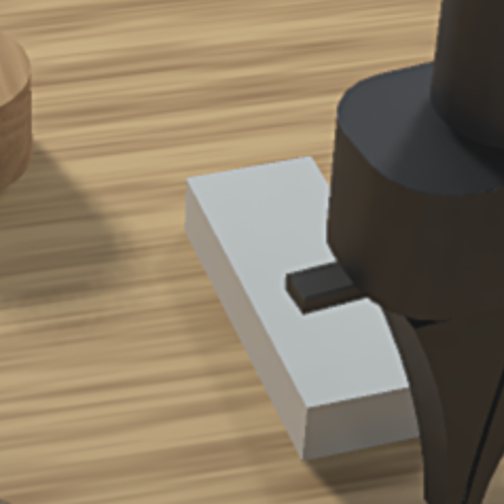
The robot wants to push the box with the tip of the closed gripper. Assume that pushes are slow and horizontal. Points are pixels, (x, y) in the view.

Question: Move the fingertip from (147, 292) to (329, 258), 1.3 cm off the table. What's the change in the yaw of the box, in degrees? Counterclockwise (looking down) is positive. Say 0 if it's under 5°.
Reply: -33
